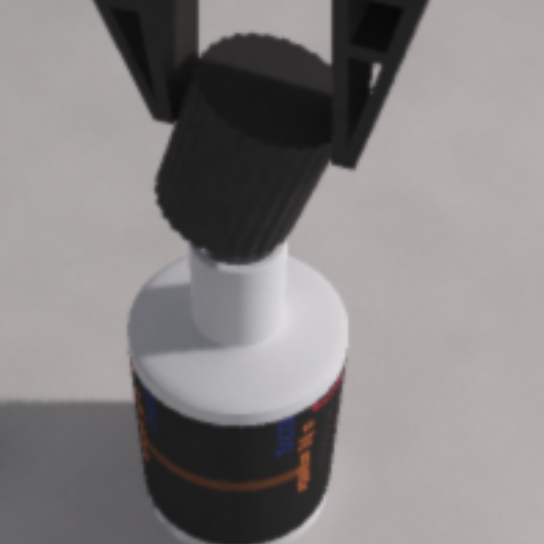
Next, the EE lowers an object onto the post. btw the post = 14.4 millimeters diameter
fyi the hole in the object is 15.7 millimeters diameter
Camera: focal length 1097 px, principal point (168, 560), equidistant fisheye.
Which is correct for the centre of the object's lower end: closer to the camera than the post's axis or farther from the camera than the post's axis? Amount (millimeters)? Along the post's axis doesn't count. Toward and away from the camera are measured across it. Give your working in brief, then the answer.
Bottom at (225, 199), post at (237, 236)
Gap along the axis ≈ 8.7 mm
Pushed straight on, it lands at (226, 243)
Its miss has a component of 6.6 px closer to the camera
Scale that way ≈ 4.85 px/mm
Offset = 6.6 / 4.85 = 1.4 mm
So: Closer, 1.4 mm
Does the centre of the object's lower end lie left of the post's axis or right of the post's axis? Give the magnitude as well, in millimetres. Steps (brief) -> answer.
Bottom at (225, 199), post at (237, 236)
Gap along the axis ≈ 8.7 mm
Pushed straight on, it lands at (226, 243)
Its miss has a component of 11.9 px left
Scale that way ≈ 6.93 px/mm
Offset = 11.9 / 6.93 = 1.7 mm
So: Left, 1.7 mm
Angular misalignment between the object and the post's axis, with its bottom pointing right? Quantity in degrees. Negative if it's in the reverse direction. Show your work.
Bottom at (225, 199)
20 mm back along its center line: (269, 103)
If it were straight, that would be at (223, 86)
The difference has a component of 45.2 px right
At about 8.04 px/mm, that's 45.2 / 8.04 = 5.6 mm
Its top leans asin(5.6 / 20) = 16° that way, so its bottom points left
So: -16
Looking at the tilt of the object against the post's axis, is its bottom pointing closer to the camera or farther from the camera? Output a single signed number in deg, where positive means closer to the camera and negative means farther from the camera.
-7
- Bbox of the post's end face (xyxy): [188, 203, 287, 272]
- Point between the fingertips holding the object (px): (263, 122)
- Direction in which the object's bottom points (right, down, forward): [-0.23, 0.34, 0.91]
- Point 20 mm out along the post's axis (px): (237, 131)
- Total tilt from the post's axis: 18°
